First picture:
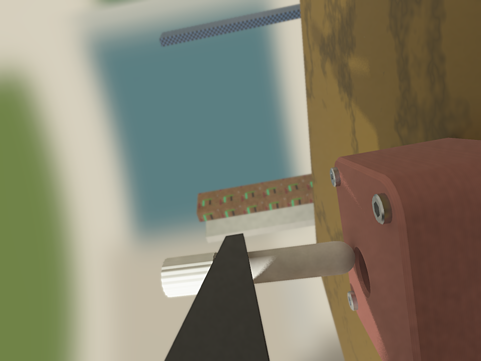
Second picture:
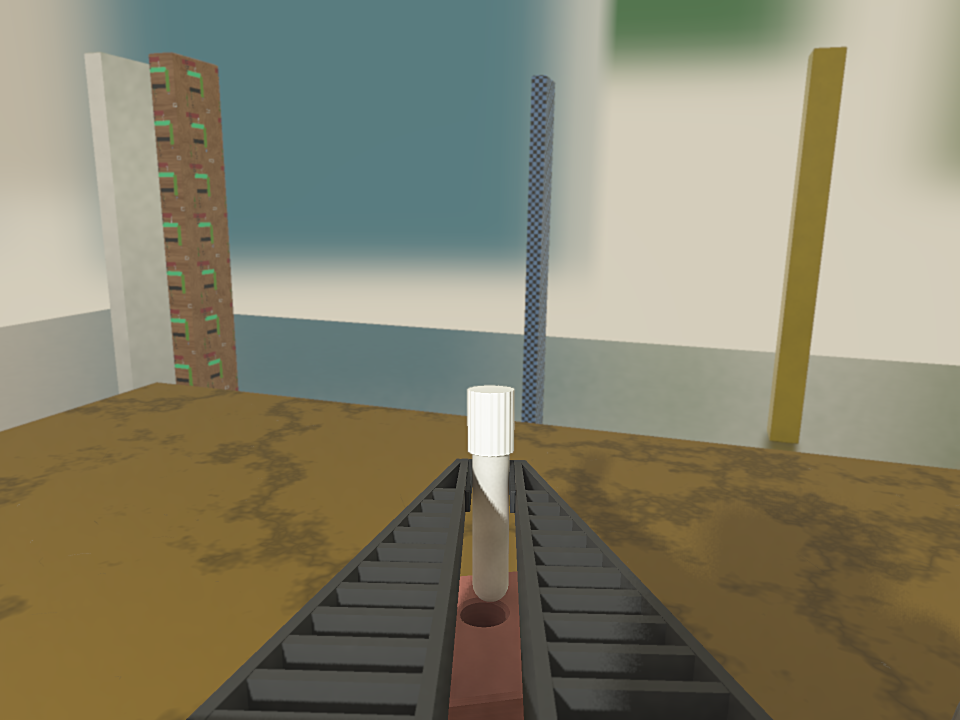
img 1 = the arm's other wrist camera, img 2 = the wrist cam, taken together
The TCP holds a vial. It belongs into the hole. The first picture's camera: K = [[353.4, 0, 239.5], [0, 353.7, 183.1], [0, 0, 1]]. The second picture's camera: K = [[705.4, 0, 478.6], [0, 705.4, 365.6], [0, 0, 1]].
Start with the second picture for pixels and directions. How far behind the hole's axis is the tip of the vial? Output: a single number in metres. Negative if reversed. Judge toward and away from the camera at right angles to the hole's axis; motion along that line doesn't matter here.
0.0048

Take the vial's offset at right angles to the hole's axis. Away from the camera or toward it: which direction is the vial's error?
Away from the camera.

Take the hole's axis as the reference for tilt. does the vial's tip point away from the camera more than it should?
no

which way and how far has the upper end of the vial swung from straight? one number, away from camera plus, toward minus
+5°

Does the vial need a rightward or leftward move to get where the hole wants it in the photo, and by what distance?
Leftward, 1.7 mm

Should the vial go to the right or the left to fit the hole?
It should go to the left.

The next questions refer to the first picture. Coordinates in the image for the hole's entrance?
(361, 272)

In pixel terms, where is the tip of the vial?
(354, 255)

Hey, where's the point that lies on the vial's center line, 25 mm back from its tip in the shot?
(260, 266)

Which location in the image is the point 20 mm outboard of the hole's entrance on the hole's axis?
(283, 284)

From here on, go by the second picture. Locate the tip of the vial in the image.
(490, 599)

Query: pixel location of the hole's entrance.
(483, 611)

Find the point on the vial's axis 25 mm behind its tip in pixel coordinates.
(490, 500)

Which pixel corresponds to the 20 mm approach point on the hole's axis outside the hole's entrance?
(484, 533)

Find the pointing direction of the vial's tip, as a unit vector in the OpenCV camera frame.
[0.00, 0.99, 0.13]

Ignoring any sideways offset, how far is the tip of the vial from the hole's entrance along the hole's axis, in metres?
0.0002 m

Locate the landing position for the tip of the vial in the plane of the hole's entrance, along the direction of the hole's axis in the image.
(490, 600)

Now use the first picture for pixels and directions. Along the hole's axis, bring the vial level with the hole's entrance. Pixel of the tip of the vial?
(355, 255)
